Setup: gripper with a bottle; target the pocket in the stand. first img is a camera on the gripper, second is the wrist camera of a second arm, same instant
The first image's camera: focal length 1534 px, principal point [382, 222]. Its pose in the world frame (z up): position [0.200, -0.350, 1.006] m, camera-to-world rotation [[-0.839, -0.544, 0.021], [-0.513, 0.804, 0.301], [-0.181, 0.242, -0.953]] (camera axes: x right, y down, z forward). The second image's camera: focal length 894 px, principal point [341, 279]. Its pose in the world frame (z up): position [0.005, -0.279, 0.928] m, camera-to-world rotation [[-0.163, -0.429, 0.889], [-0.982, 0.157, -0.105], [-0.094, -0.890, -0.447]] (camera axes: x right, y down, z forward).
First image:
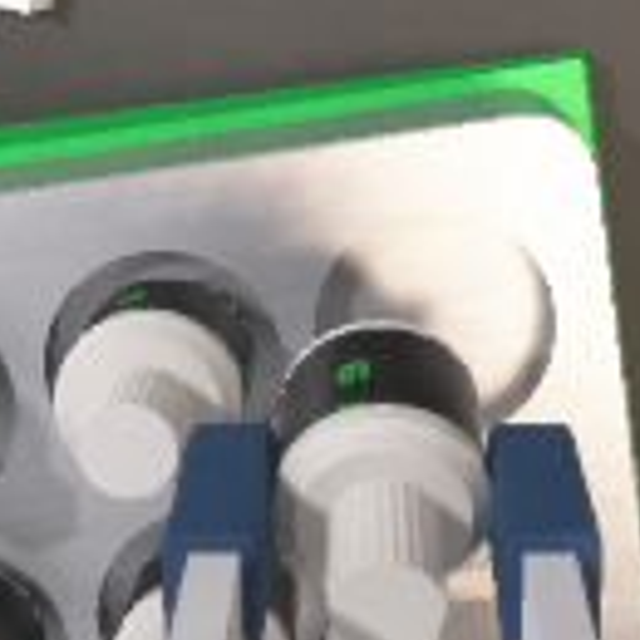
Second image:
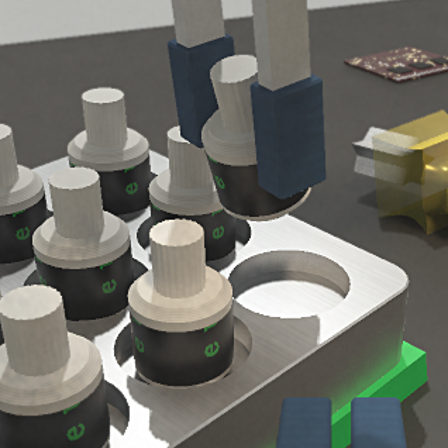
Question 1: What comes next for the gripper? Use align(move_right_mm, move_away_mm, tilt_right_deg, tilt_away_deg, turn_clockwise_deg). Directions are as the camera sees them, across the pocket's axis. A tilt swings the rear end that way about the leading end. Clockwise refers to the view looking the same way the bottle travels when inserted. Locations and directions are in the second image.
align(5.2, -4.3, 11, 10, 0)

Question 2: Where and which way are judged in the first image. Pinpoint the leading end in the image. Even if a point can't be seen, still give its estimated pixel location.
[378, 395]

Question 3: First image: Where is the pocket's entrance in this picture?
[435, 328]

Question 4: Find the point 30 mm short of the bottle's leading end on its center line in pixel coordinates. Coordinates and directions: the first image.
[386, 587]

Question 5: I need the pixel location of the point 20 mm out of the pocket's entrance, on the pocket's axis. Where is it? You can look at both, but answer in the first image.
[441, 382]

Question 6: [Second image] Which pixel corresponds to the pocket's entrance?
[289, 281]

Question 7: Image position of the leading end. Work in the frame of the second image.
[267, 197]

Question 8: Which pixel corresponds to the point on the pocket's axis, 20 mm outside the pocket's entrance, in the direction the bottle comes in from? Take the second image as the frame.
[290, 206]

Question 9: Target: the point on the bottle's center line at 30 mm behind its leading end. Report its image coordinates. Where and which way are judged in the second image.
[238, 81]

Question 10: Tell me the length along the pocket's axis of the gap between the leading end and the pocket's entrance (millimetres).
20.0 mm

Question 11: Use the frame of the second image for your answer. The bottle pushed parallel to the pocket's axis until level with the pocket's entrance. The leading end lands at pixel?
[267, 271]

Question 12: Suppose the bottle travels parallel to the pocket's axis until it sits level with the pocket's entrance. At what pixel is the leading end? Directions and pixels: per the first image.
[379, 340]

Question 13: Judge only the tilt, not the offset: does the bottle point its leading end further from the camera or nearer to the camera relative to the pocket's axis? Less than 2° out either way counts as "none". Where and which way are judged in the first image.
Nearer
